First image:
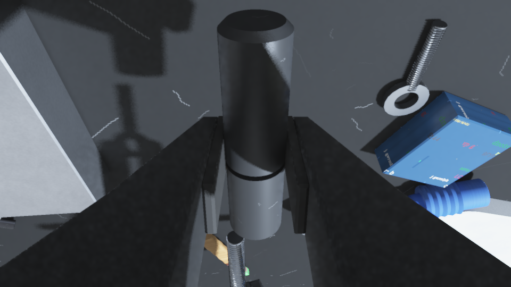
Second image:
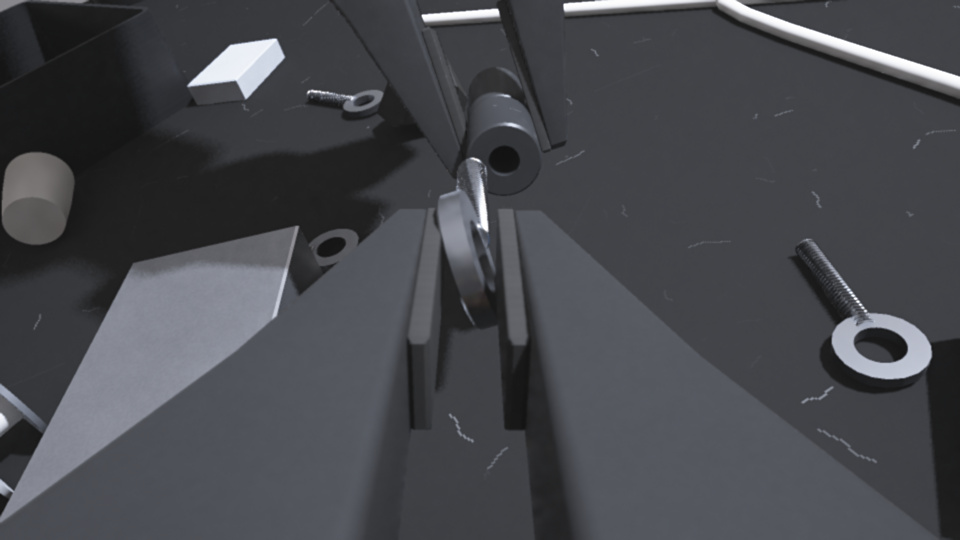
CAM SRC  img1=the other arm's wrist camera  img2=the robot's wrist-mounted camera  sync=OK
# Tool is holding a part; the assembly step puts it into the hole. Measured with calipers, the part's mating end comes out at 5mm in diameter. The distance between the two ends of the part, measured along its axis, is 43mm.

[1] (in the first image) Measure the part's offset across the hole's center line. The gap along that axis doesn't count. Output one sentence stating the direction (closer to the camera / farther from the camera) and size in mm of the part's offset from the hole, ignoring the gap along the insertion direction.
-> The part is 1.4 mm closer to the camera.
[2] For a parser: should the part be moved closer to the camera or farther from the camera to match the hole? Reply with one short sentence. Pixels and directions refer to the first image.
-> It should be moved farther from the camera.
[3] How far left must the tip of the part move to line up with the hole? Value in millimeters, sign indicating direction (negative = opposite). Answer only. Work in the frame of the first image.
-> -5.5
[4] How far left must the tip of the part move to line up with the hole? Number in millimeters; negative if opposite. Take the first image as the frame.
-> -5.5
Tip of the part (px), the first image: [235, 237]
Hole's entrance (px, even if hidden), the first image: [255, 219]
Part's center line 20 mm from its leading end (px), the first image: [237, 278]
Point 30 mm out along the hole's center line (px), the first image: [255, 281]
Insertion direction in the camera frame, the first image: [0.00, -0.78, -0.62]
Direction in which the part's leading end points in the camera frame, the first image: [0.00, -0.78, -0.62]
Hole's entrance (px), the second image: [504, 160]
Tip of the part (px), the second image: [472, 171]
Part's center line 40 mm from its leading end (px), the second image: [471, 282]
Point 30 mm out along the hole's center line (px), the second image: [513, 229]
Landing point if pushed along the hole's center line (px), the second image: [472, 162]
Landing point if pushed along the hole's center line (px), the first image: [234, 224]
